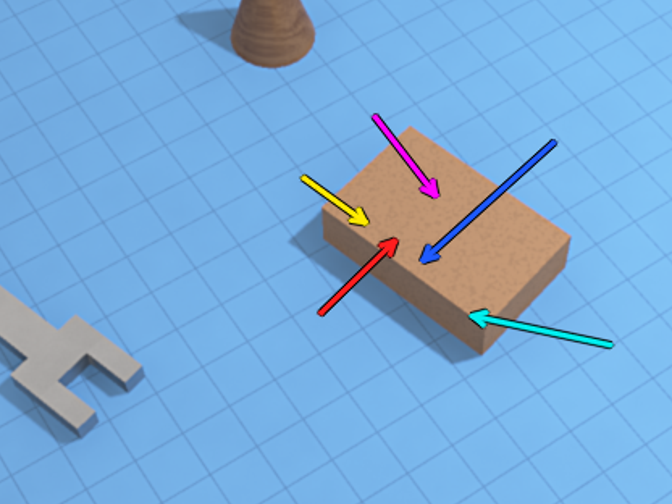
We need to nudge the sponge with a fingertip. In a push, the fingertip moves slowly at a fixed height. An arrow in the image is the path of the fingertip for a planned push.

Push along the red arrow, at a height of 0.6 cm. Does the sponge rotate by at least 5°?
Yes.
